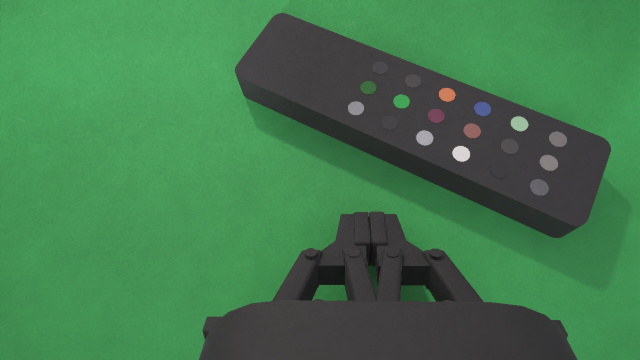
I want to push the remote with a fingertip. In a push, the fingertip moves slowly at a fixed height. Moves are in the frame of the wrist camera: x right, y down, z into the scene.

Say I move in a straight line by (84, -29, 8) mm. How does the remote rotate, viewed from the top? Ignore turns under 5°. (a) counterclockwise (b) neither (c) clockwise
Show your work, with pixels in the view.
The push goes from (368, 223) to (562, 153).
In the view, it goes mostly right.
The center of mass is at (407, 115). Projected to the push's height, it's at (406, 119).
The push's line passes below the center of mass.
Pushing right, below the center of mass, turns it counterclockwise.
Answer: a
